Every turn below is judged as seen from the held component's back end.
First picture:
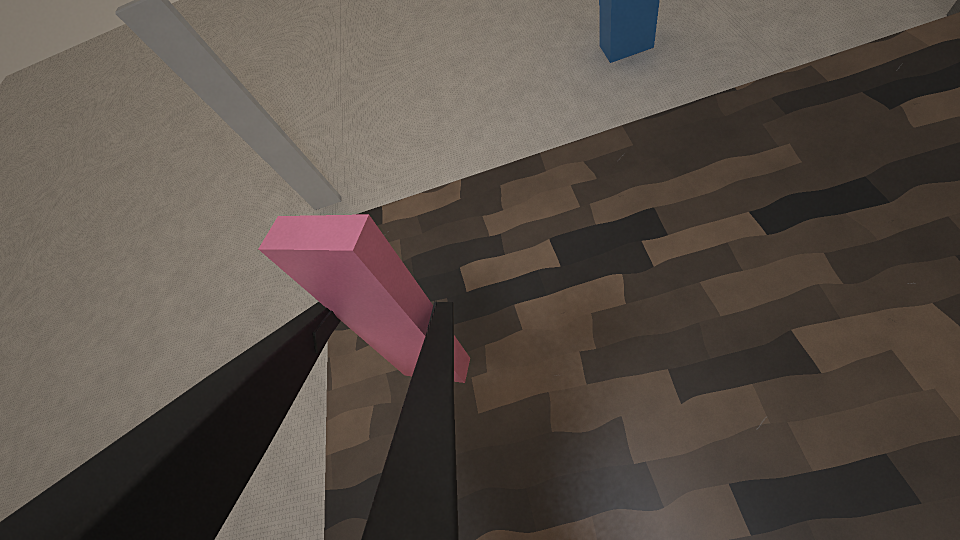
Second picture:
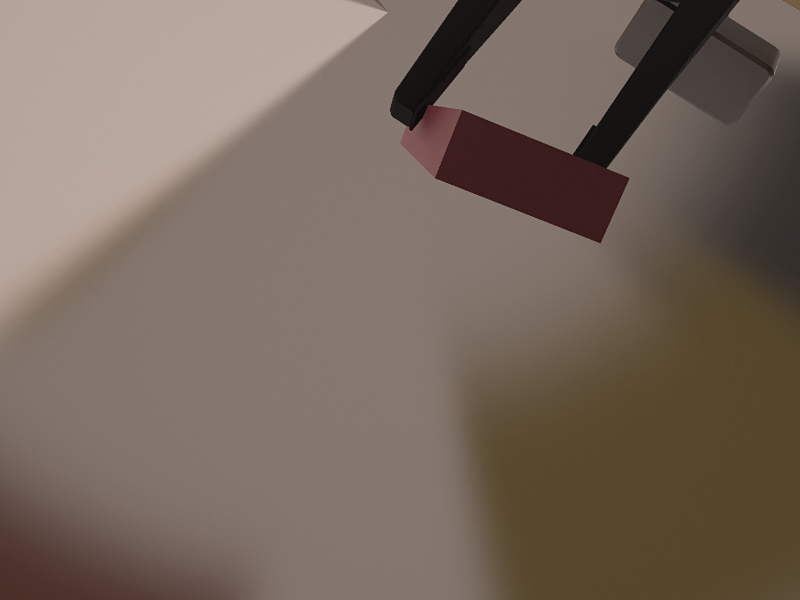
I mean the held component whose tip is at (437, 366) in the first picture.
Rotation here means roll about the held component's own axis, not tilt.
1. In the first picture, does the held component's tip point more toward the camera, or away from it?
away

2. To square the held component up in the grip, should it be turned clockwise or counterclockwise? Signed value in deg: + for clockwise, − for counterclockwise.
-11

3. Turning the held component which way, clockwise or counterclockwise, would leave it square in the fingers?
counterclockwise
